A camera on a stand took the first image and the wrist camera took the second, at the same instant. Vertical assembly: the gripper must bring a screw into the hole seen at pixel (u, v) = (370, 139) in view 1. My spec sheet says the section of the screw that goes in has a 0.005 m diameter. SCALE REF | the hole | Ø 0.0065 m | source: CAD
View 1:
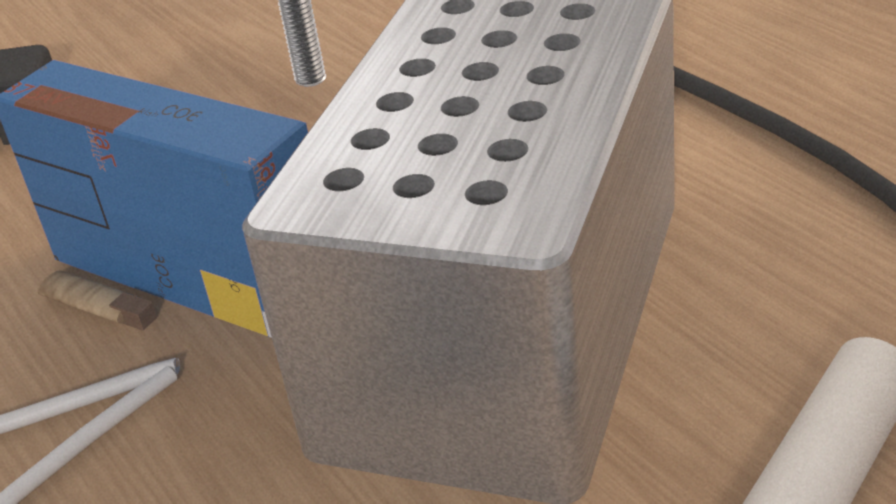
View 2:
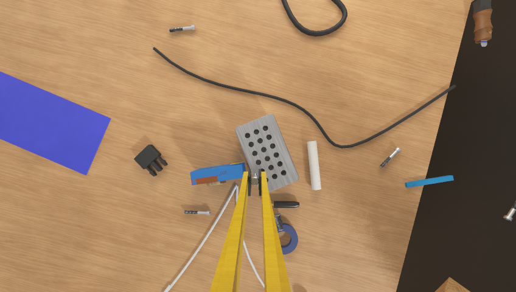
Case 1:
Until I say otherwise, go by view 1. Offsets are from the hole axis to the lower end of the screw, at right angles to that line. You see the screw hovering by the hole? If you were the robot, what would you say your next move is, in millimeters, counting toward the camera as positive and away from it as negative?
+3.5 mm
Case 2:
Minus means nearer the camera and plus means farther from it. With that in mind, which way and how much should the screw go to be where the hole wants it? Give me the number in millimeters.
-3.5 mm
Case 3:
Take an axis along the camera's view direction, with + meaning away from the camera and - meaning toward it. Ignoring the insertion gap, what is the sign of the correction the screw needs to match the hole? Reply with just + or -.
-
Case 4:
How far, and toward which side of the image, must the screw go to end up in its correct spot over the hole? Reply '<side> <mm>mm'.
right 7.4mm
